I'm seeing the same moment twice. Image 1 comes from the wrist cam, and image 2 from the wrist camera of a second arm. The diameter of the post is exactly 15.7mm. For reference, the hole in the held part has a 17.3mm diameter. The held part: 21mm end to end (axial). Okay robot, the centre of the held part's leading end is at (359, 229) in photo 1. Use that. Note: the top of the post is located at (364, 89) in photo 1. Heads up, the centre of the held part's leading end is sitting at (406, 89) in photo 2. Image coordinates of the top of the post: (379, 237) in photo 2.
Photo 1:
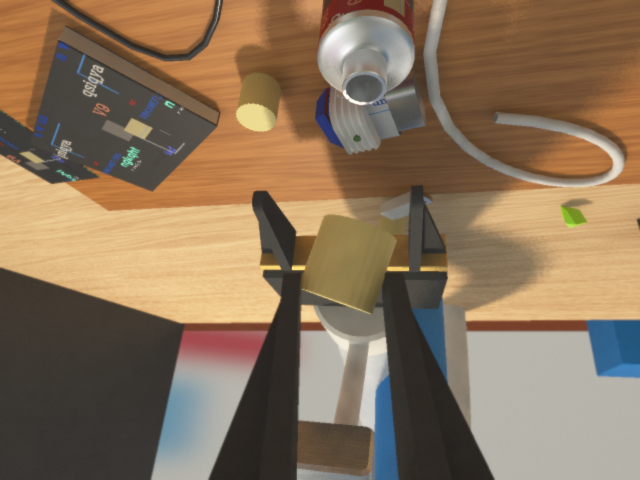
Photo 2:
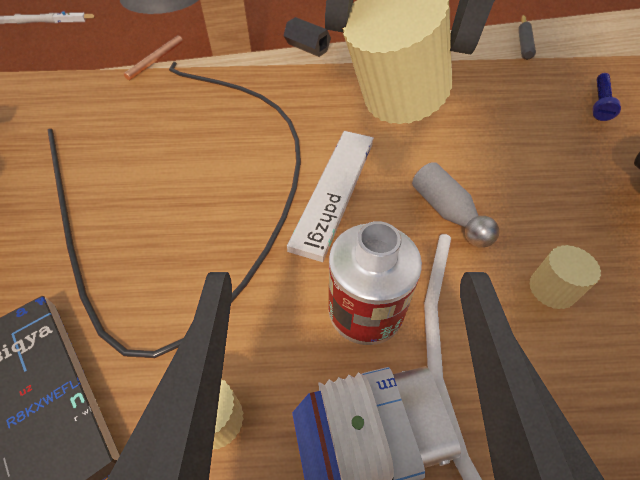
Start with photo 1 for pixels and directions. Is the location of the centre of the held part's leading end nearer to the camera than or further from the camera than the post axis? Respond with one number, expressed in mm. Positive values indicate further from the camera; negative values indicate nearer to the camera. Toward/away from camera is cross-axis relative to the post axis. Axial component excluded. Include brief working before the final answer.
Photo 1: leading end at (359, 229), post at (364, 89)
Photo 2: leading end at (406, 89), post at (379, 237)
Let g be the gap along the axis, d the offset away from photo 1's camera, and s the offset to the right in photo 1
s ≈ 0.4 mm
In photo 1 it looks 36.9 mm out along the axis: 0.71 g + 0.71 d = 36.9
In photo 2 it looks 37.7 mm out along the axis: 0.6 g - 0.79 d + 0.09 s = 37.7
Solving: g = 56.6 mm, d = -4.7 mm
=> -4.7
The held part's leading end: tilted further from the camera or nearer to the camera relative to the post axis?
nearer
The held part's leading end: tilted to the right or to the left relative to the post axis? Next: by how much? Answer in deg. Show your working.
Leading end at (359, 229)
20 mm back along its center line: (336, 296)
If it were straight, that would be at (356, 298)
The difference has a component of 21.1 px to the left
At about 3.73 px/mm, that's 21.1 / 3.73 = 5.7 mm
Its rear end leans asin(5.7 / 20) = 17° that way, so its leading end points to the right
=> right, 17°
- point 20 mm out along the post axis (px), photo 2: (386, 200)
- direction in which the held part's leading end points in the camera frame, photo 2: [0.31, 0.41, 0.86]
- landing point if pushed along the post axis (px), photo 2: (380, 228)
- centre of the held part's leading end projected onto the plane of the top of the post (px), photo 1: (365, 79)
